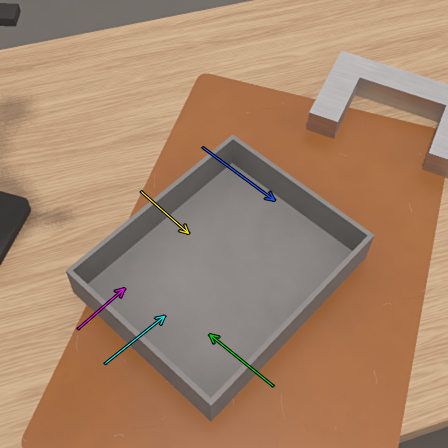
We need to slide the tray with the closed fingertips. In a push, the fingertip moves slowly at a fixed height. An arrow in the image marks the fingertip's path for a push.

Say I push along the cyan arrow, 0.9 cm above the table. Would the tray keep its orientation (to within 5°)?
Yes.
